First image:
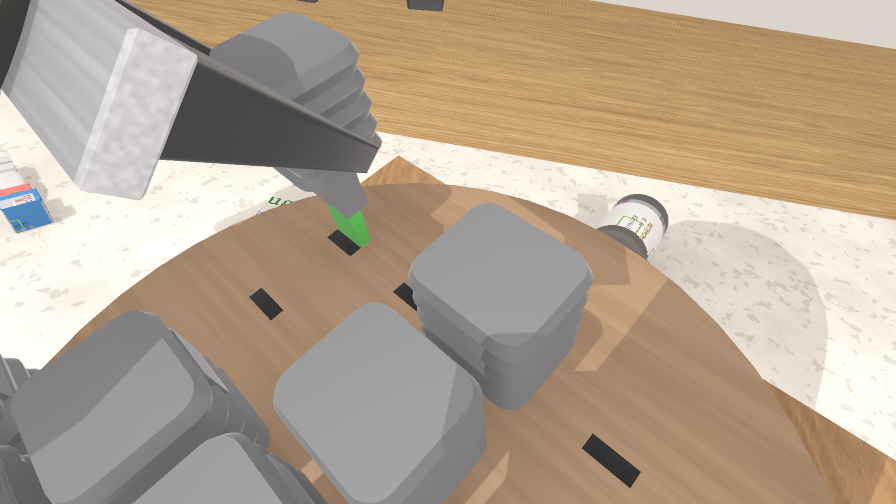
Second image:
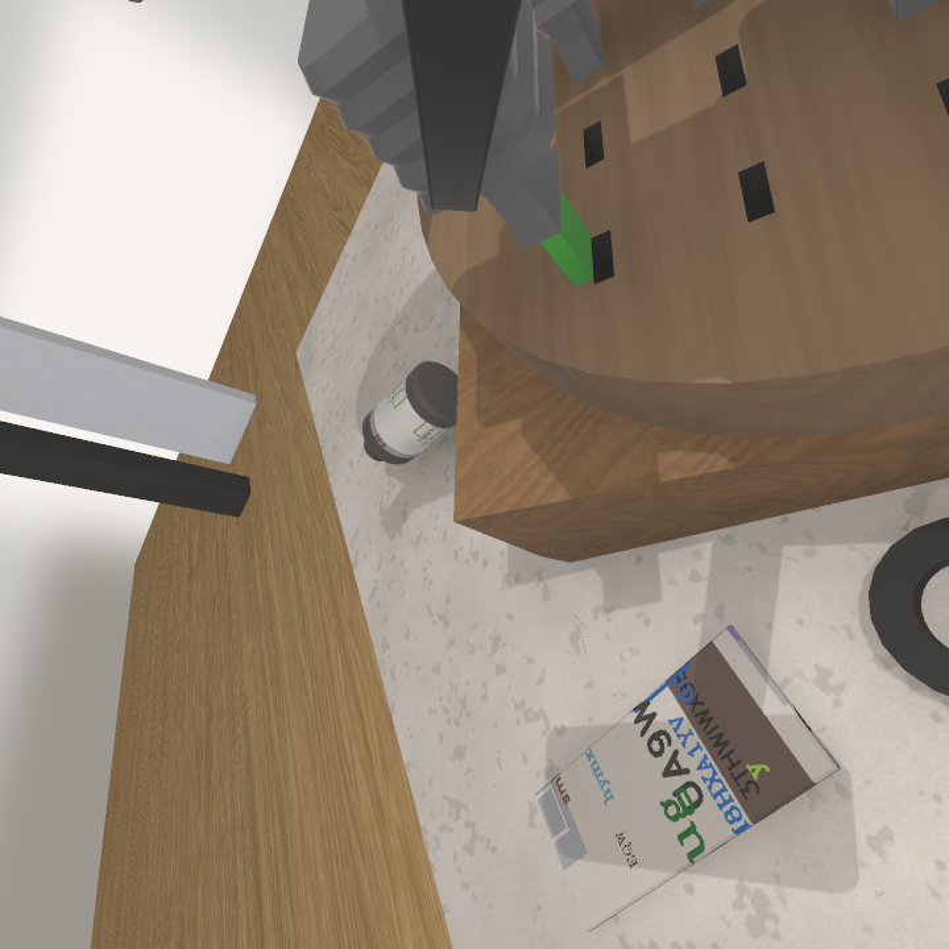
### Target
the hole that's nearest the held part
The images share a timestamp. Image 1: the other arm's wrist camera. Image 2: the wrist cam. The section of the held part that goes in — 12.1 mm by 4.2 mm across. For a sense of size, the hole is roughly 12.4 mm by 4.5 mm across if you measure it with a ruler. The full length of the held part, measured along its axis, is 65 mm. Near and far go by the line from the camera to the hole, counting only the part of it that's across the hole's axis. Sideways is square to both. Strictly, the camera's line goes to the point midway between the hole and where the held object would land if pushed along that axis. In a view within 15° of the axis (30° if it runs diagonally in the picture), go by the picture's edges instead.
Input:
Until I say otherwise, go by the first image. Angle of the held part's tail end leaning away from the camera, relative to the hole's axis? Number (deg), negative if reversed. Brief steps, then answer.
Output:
Tip at (354, 235)
50 mm back along its center line: (303, 107)
If it were straight, that would be at (303, 106)
The difference has a component of 0.9 px nearer to the camera
At about 2.34 px/mm, that's 0.9 / 2.34 = 0.4 mm
Its tail end leans asin(0.4 / 50) = 0° that way
Answer: 0
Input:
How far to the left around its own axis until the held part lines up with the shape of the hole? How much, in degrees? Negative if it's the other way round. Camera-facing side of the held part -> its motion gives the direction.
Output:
0
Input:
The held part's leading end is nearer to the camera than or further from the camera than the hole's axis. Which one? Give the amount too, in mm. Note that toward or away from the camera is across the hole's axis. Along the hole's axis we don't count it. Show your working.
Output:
The first image: tip at (354, 235), hole at (343, 242)
The second image: tip at (583, 261), hole at (602, 256)
Let g be the gap along the axis, d the offset away from the first image's camera, and s the offset to the right in the first image
s ≈ 4.2 mm
In the first image it looks 0.7 mm out along the axis: 0.67 g + 0.74 d - 0.02 s = 0.7
In the second image it looks 1.7 mm out along the axis: 0.71 g - 0.51 d + 0.49 s = 1.7
Solving: g = 0.2 mm, d = 0.9 mm
Answer: 0.9 mm further
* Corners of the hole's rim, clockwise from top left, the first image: (326, 237), (337, 229), (361, 247), (350, 256)
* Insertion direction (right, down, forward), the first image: [0.09, 0.60, 0.80]
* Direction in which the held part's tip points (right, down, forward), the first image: [0.09, 0.59, 0.80]
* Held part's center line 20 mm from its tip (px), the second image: (538, 198)
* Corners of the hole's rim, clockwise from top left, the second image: (590, 238), (610, 229), (614, 276), (594, 284)
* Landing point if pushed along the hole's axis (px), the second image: (583, 261)
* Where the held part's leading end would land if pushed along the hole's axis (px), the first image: (355, 235)
